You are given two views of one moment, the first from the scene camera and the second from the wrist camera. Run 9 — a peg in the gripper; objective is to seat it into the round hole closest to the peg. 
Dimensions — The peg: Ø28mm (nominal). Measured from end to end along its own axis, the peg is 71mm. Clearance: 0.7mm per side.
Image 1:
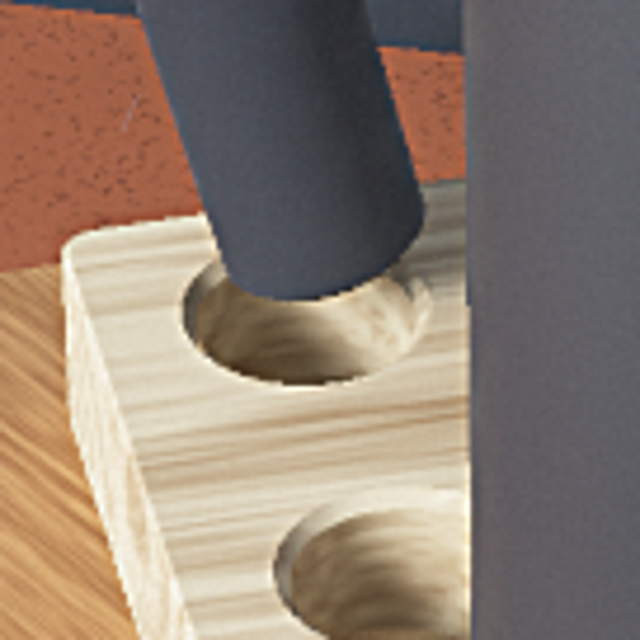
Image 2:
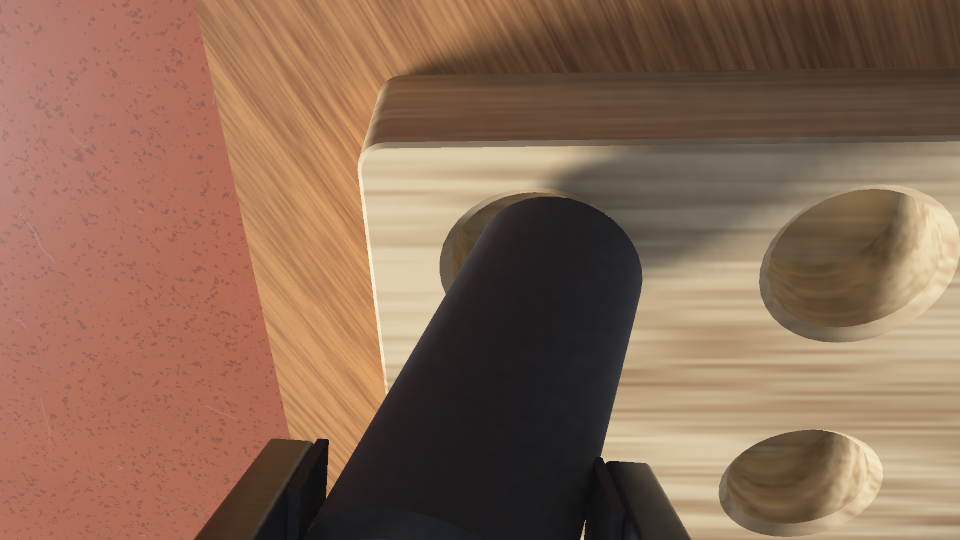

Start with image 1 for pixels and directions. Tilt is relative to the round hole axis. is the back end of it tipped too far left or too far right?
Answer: left
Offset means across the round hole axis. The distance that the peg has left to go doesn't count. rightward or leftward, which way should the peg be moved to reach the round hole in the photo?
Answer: leftward
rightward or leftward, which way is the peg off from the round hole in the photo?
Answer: rightward
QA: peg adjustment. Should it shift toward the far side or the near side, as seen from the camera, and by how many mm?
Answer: Near side, 6 mm
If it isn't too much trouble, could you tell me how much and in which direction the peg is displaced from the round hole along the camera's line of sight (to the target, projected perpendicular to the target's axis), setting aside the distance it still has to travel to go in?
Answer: 6 mm away from the camera
